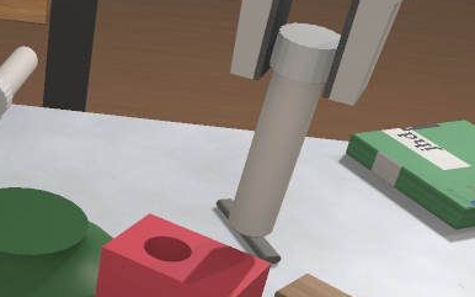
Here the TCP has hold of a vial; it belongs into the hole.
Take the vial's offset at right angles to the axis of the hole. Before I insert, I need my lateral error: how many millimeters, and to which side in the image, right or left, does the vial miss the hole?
27 mm, right

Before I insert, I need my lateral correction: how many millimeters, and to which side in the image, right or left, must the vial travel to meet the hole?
27 mm, left

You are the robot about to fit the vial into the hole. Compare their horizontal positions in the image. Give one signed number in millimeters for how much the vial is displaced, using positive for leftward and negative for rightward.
-27 mm

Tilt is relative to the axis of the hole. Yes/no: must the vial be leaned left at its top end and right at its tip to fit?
yes

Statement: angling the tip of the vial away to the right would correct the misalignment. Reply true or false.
true

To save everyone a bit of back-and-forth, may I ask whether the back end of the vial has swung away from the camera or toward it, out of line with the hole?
Toward

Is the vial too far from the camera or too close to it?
Too far from the camera, by 14 mm.

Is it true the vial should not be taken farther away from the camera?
Yes

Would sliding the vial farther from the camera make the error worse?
Yes
